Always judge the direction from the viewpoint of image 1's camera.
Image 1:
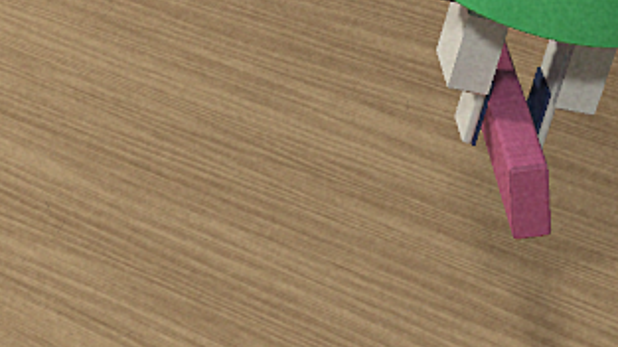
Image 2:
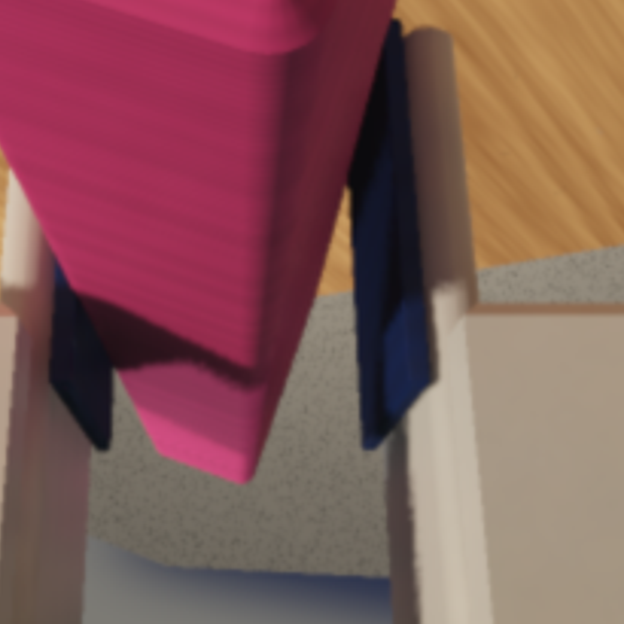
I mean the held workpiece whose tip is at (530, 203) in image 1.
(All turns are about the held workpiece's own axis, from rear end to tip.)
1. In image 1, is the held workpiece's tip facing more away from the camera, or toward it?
Toward
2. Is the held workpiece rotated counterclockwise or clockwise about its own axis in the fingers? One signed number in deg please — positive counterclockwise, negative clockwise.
20.1
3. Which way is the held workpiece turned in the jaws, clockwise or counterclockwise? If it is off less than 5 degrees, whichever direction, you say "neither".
Counterclockwise
